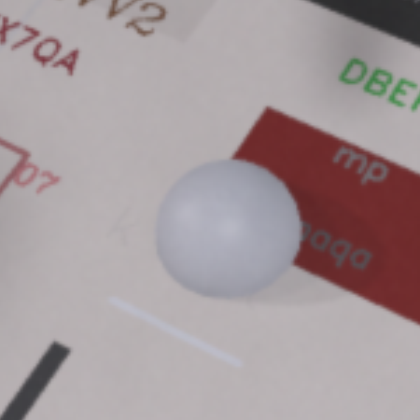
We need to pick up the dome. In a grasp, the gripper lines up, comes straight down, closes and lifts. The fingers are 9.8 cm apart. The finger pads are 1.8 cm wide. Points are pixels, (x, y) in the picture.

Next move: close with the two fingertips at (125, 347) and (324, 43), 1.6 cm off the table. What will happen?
It slips out of the fingers as they lift.
